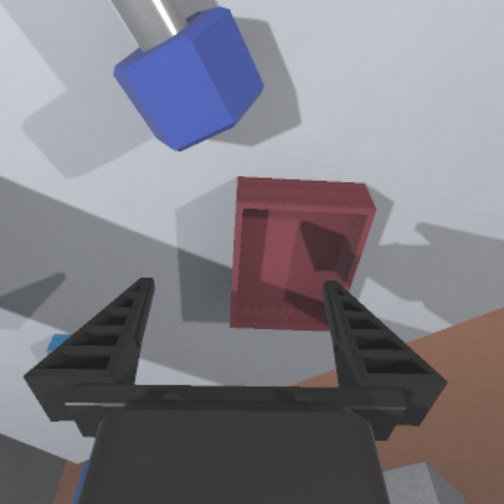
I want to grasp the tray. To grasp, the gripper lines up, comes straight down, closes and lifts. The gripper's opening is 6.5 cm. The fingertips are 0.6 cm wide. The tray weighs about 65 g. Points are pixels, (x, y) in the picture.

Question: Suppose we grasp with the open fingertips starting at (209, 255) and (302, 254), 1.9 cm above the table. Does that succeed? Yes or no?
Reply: Yes
